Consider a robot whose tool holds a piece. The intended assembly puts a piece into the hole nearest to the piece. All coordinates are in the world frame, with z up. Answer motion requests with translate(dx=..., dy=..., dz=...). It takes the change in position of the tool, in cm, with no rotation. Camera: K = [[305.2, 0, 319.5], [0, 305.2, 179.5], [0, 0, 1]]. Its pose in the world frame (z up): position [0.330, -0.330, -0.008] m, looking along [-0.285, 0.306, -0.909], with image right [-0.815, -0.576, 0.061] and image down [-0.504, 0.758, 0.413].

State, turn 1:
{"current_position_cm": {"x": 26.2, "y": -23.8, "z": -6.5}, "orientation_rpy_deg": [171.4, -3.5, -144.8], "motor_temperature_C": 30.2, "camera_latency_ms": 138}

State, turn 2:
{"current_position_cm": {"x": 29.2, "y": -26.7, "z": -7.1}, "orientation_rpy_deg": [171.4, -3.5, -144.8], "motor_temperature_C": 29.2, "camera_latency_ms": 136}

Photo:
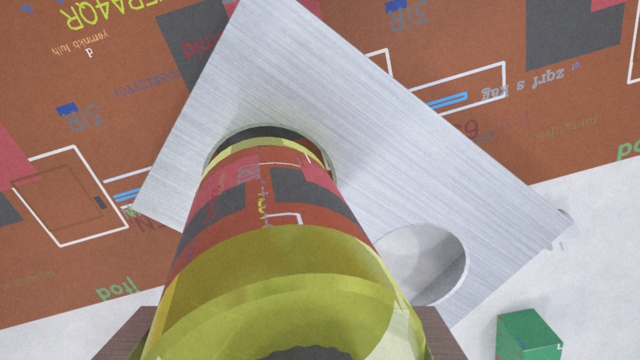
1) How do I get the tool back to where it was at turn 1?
translate(dx=-3.0, dy=2.9, dz=0.6)
